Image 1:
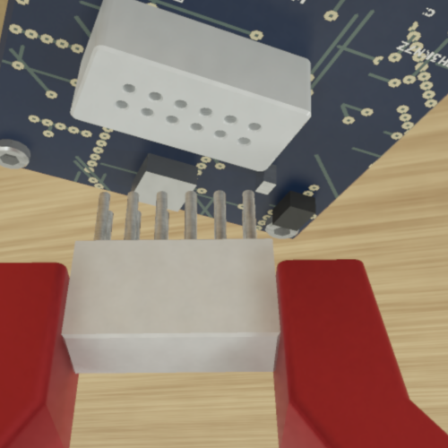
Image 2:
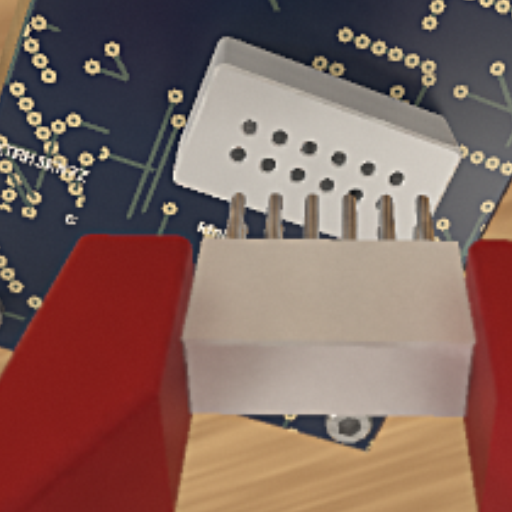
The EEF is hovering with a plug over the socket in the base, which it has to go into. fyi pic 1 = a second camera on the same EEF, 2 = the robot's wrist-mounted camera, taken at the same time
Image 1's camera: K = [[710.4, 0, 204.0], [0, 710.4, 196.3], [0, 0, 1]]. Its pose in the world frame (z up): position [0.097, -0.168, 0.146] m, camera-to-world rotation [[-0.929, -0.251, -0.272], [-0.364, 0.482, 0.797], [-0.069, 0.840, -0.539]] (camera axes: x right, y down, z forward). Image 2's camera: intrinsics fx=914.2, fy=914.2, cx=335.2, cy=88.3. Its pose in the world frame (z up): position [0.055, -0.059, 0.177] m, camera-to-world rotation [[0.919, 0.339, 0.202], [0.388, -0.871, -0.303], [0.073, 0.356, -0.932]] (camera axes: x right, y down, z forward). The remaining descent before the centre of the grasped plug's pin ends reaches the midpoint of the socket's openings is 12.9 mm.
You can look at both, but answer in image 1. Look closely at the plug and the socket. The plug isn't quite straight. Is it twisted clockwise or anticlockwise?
anticlockwise

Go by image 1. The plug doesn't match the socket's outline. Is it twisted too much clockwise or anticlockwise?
anticlockwise

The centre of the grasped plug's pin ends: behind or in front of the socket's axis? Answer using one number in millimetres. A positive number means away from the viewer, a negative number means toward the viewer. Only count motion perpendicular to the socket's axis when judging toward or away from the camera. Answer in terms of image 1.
+1.3

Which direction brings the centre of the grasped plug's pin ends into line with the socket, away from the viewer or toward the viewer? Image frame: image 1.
Toward

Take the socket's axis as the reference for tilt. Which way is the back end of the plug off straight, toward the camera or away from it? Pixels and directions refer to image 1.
Toward the camera, by 9°.

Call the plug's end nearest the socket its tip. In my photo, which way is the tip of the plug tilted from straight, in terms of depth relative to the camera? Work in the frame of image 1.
Away from the camera

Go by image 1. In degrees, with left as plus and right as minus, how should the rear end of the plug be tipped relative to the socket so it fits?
+3°

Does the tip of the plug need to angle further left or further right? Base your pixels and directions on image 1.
Further right
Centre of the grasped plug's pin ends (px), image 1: (177, 203)
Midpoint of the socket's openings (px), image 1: (188, 116)
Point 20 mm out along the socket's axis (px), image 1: (174, 249)
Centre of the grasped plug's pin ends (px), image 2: (330, 214)
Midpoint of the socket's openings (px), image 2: (318, 167)
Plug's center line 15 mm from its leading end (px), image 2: (329, 325)
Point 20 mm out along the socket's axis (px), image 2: (331, 264)
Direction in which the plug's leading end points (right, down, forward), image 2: [0.00, -0.49, 0.87]
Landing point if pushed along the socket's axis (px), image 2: (322, 157)
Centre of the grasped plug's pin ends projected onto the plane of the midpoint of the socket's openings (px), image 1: (185, 122)
